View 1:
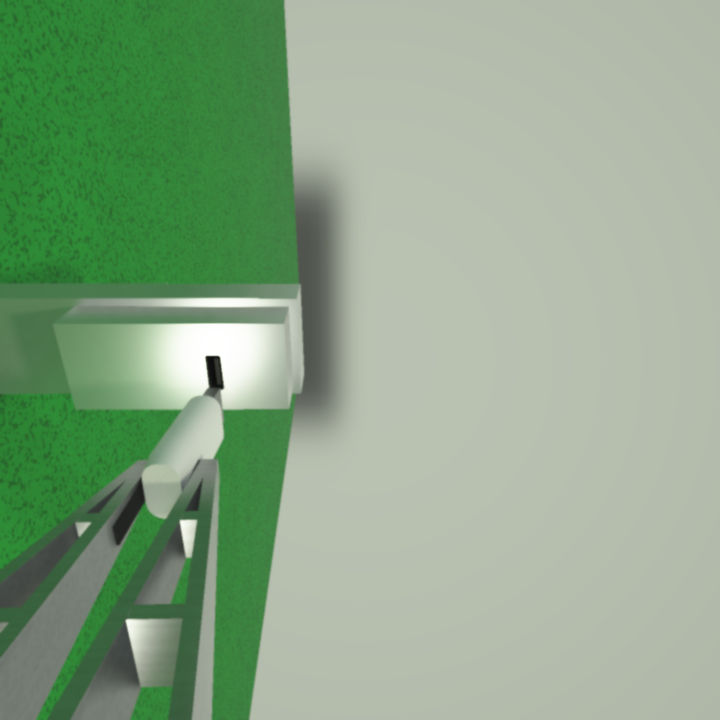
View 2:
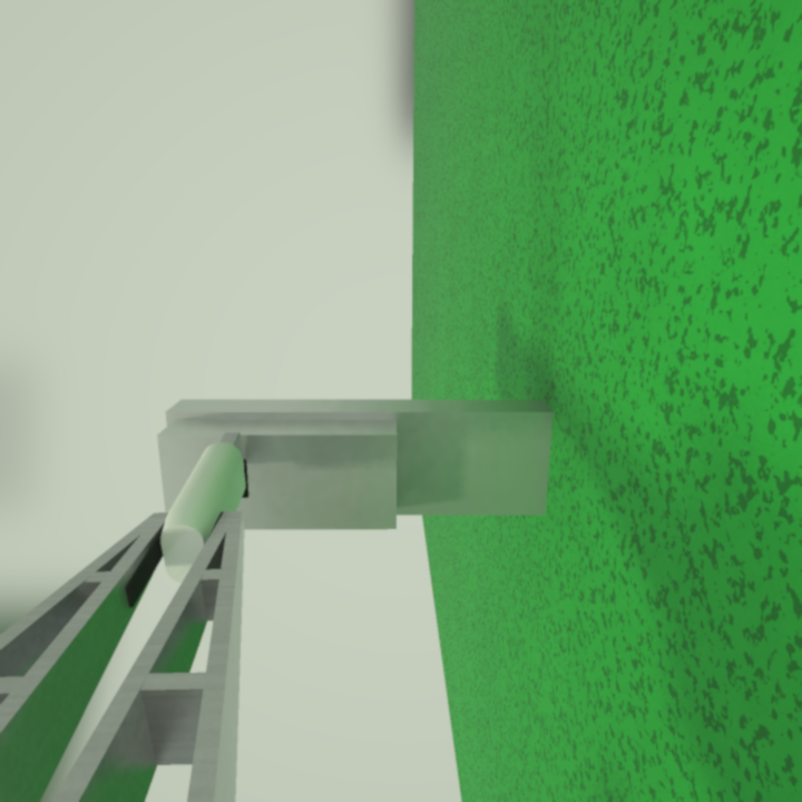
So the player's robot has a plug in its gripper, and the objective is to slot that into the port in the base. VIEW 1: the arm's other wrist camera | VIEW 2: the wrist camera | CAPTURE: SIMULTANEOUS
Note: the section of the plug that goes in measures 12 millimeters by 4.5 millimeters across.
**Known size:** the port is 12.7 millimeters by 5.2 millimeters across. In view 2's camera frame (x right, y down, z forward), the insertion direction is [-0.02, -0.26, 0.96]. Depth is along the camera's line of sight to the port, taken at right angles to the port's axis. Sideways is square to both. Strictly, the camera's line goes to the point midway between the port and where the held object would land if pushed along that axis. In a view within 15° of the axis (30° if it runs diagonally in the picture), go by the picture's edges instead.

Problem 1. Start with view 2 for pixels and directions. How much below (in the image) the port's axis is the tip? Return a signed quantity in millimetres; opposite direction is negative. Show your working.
Tip at [234, 450], port at [239, 478]
Gap along the axis ≈ 3.1 mm
Pushed straight in, it lands at [237, 447]
Its miss has a component of 31.6 px up in the image
Scale that way ≈ 3.11 px/mm
Offset = 31.6 / 3.11 = 10.2 mm
=> -10.2
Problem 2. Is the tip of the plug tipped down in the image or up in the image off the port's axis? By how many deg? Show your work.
Tip at [234, 450]
50 mm back along its center line: [184, 554]
If it were straight, that would be at [176, 530]
The difference has a component of 24.5 px down in the image
At about 4.19 px/mm, that's 24.5 / 4.19 = 5.8 mm
Its rear end leans asin(5.8 / 50) = 7° that way, so its tip points up in the image
=> up, 7°
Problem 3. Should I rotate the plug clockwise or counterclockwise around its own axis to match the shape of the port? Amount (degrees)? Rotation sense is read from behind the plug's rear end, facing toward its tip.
clockwise, 1°
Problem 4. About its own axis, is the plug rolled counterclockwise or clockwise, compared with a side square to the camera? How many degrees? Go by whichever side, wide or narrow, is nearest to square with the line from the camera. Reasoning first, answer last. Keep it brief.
Across its tip, its midline runs from [227, 450] to [242, 450]
Square to the camera, that would run from [227, 447] to [241, 453]
So it's rolled about 29° counterclockwise
=> counterclockwise, 29°
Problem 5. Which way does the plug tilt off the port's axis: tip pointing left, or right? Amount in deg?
left, 1°
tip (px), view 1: [215, 404]
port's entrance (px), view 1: [214, 372]
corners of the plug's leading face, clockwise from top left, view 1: [206, 387], [220, 387], [224, 420], [210, 421]
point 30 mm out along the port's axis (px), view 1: [190, 423]
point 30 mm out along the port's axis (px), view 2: [210, 524]
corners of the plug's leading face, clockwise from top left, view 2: [224, 432], [240, 432], [244, 468], [229, 468]
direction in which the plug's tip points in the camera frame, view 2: [-0.04, -0.38, 0.93]
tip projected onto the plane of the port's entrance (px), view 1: [217, 399]
